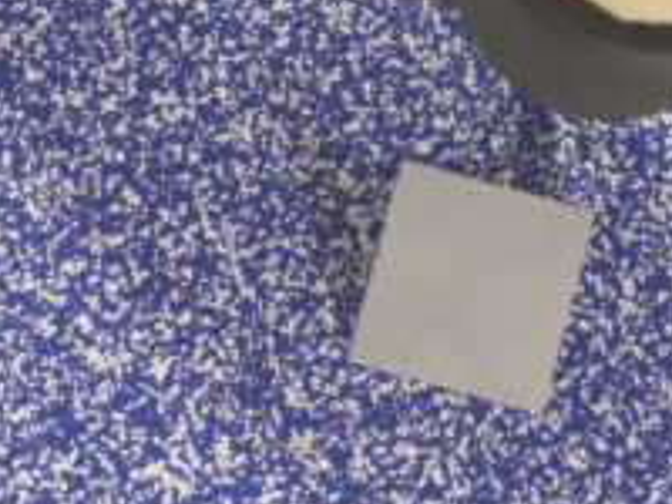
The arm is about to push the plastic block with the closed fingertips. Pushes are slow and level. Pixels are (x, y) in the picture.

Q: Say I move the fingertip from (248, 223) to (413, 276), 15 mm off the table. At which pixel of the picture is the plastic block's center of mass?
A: (465, 289)

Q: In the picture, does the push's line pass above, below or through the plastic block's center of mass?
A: Through it

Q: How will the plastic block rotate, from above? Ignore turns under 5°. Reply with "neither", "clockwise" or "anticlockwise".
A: neither
